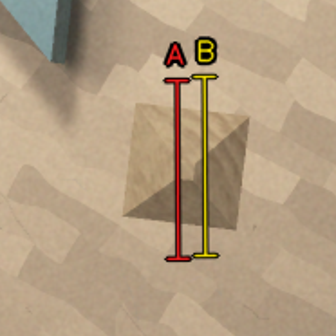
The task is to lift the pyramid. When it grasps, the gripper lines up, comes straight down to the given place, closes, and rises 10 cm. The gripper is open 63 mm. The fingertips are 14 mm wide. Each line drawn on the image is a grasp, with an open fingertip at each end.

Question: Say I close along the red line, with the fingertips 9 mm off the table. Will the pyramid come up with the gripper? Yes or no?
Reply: No
